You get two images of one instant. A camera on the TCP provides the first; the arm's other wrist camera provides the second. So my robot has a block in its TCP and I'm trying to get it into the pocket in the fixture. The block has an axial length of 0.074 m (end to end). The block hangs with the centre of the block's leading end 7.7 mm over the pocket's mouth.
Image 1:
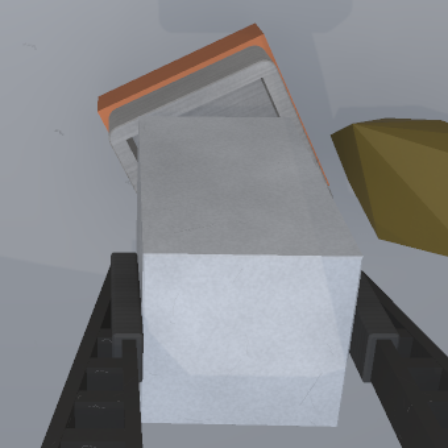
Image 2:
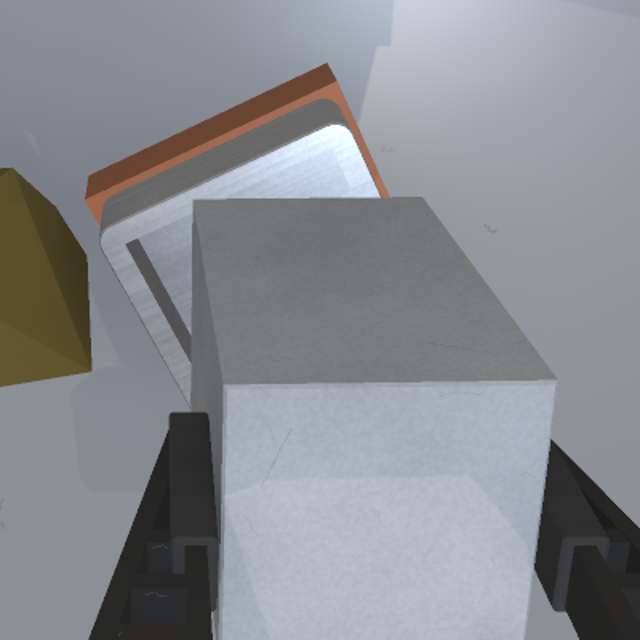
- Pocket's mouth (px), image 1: (222, 170)
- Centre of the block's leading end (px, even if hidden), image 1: (210, 183)
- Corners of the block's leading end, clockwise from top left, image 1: (140, 116), (288, 118), (275, 246), (137, 244)
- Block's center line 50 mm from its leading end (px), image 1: (231, 279)
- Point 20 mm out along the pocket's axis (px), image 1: (232, 199)
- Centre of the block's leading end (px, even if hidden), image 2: (302, 302)
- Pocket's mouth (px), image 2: (274, 289)
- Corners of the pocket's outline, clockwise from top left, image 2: (124, 244), (332, 148), (418, 334), (221, 418)
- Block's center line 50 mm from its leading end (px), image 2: (349, 434)
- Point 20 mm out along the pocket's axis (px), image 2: (284, 335)
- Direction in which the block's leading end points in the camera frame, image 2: [-0.03, -0.33, 0.94]
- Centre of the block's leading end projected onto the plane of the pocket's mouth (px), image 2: (298, 285)
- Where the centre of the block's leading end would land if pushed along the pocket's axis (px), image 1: (207, 173)
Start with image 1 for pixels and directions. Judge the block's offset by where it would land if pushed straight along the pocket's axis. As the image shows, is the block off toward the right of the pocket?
No
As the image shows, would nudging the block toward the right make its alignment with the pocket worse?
No
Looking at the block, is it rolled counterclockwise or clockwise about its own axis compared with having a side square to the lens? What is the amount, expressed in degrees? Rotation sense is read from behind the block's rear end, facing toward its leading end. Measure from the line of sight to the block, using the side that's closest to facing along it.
Clockwise, 14 degrees
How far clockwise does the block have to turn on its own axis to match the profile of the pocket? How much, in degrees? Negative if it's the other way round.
-26
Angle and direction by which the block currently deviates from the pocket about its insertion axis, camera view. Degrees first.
26° clockwise
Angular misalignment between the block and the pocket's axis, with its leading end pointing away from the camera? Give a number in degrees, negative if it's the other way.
-1
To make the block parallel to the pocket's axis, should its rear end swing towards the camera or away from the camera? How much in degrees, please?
Towards, 1 degree
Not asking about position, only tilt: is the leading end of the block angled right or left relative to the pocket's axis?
Right
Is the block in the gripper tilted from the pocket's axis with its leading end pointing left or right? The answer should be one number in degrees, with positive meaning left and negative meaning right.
-2
